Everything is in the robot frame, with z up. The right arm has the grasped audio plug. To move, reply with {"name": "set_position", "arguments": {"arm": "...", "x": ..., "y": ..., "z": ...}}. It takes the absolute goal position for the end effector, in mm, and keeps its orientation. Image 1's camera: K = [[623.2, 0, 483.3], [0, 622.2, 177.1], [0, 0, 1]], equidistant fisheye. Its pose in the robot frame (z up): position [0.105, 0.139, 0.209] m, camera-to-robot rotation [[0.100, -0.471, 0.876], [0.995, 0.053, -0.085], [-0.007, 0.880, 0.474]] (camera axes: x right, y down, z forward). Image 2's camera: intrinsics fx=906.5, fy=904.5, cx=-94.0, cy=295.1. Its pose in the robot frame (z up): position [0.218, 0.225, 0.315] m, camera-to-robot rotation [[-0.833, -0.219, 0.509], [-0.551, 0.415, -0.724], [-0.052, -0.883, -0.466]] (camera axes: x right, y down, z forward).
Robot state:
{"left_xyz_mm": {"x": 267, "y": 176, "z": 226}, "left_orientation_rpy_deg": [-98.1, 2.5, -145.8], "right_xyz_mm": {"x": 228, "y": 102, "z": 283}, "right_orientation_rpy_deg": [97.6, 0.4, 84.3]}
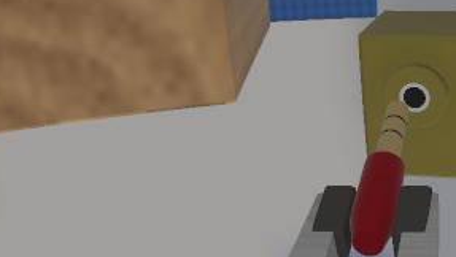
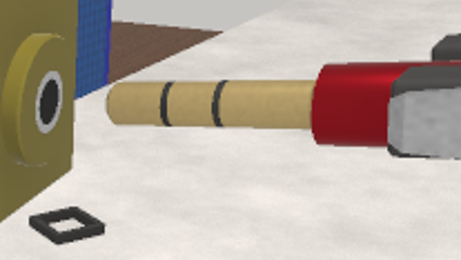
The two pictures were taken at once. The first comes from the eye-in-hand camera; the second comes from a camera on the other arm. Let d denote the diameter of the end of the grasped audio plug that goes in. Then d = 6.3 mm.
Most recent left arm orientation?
[-98.1, 2.5, -145.8]

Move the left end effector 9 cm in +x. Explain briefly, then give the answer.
Now at {"x": 267, "y": 176, "z": 226}
Move by {"x": 90, "y": 0, "z": 0}
x: 267 + 90 = 357
y: 176 + 0 = 176
z: 226 + 0 = 226
So: {"name": "set_position", "arguments": {"arm": "left", "x": 357, "y": 176, "z": 226}}
